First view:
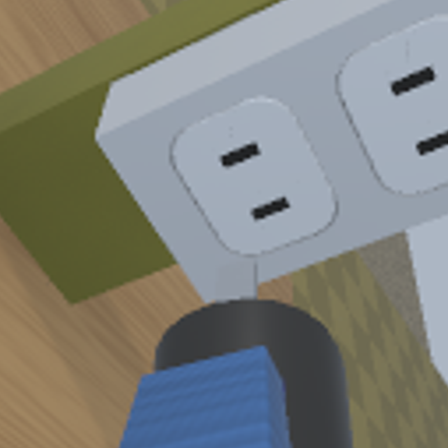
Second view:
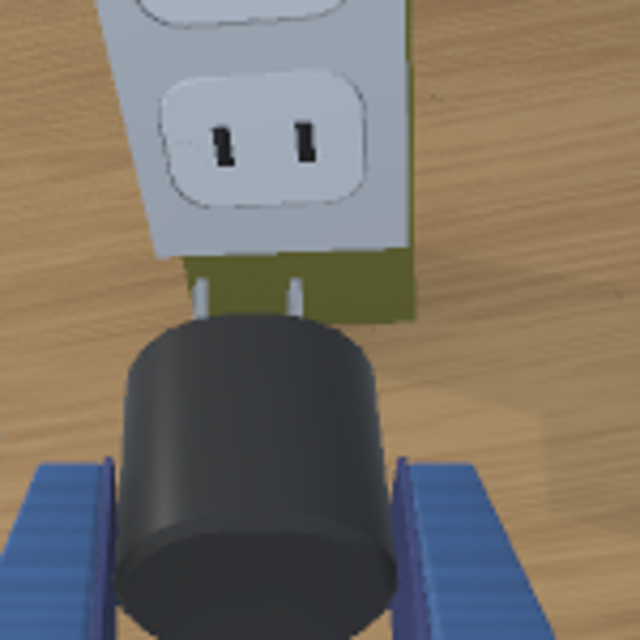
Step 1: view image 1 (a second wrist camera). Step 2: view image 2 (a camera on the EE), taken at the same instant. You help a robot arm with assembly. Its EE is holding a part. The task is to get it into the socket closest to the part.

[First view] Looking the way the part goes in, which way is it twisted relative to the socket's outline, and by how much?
Clockwise, 8°
